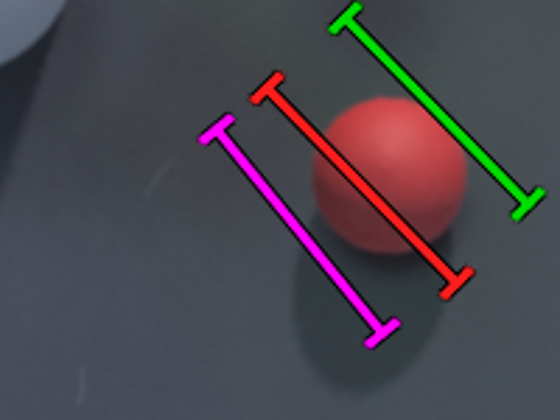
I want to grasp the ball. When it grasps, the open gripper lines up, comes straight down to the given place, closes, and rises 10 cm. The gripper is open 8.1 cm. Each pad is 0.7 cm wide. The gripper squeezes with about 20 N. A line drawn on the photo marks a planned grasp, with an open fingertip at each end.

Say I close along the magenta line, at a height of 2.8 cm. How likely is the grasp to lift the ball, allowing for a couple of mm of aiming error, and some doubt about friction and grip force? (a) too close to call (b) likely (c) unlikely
c
